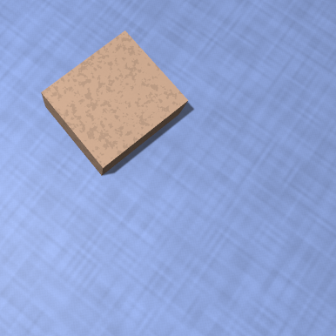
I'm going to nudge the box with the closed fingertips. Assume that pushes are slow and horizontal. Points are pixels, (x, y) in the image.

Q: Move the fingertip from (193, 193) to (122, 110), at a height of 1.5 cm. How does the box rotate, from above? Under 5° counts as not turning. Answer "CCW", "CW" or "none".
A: none
